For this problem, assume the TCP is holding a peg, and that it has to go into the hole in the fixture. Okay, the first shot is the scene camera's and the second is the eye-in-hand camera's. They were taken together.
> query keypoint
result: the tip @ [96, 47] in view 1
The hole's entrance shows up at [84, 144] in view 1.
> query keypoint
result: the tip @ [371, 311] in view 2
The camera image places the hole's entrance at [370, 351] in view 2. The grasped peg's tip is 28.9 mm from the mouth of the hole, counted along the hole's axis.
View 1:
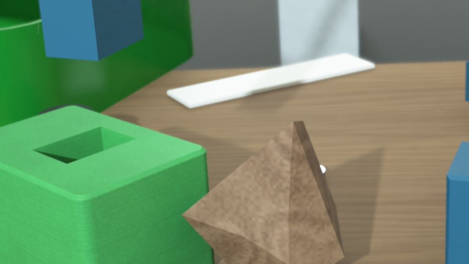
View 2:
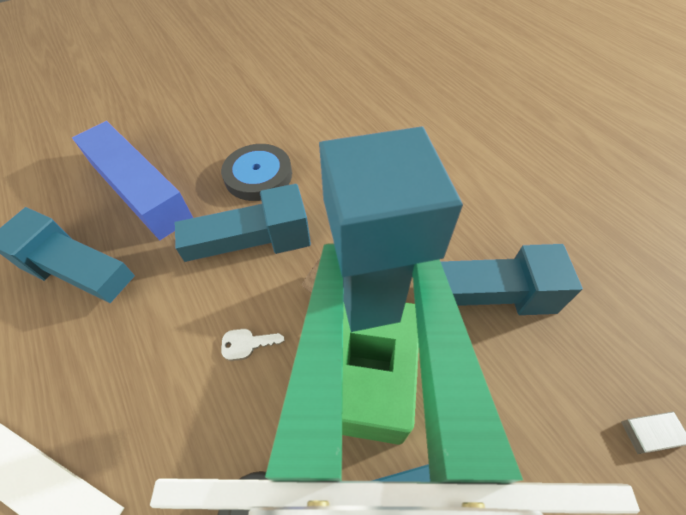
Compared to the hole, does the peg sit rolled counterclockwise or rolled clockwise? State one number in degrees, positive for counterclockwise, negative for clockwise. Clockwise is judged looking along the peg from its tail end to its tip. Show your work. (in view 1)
Across its tip, its midline runs from [71, 45] to [121, 48]
Matched to the hole, that would run from [78, 42] to [114, 51]
So it's rolled about 21° counterclockwise
Final answer: 21
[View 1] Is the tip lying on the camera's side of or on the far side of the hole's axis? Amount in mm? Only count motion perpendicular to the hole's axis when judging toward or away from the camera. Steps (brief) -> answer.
View 1: tip at [96, 47], hole at [84, 144]
View 2: tip at [371, 311], hole at [370, 351]
Let g be the gap along the axis, d the offset away from view 1's camera, and s the offset to the right in view 1
s ≈ 6.2 mm
In view 1 it looks 25.3 mm out along the axis: 0.94 g + 0.34 d = 25.3
In view 2 it looks 17.7 mm out along the axis: 0.35 g - 0.77 d + 0.53 s = 17.7
Solving: g = 28.9 mm, d = -5.6 mm
Final answer: camera's side, 5.6 mm
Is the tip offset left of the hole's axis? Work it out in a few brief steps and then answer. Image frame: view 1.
Tip at [96, 47], hole at [84, 144]
Gap along the axis ≈ 28.9 mm
Pushed straight in, it lands at [107, 148]
Its miss has a component of 22.3 px right
Scale that way ≈ 3.62 px/mm
Offset = 22.3 / 3.62 = 6.2 mm
Final answer: no
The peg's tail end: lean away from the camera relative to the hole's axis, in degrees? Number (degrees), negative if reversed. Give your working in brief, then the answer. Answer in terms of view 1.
If it were straight, the peg would be seen about 76° from end-on
It's seen about 76° from end-on
Its tail end leans 76 - 76 = 0°
Final answer: 0
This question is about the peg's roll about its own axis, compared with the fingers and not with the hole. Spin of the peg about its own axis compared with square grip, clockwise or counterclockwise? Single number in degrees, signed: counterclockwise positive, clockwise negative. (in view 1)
12
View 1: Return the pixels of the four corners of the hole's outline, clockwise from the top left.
[31, 149], [100, 126], [136, 138], [67, 163]
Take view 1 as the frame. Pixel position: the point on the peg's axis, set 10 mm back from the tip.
[92, 10]
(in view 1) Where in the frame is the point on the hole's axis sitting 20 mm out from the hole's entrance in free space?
[76, 76]
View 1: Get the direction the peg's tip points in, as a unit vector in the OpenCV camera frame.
[0.06, 0.94, 0.34]
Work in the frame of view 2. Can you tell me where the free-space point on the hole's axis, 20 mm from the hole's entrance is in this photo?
[372, 336]
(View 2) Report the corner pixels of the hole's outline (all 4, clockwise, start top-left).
[350, 332], [396, 339], [393, 372], [344, 364]
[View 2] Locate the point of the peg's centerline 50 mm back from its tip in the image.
[378, 246]
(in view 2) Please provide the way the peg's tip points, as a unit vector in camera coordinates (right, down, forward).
[0.01, 0.56, 0.83]
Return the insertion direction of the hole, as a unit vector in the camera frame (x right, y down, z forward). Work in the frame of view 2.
[0.02, 0.56, 0.83]
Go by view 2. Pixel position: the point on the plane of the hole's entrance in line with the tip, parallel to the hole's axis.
[368, 336]
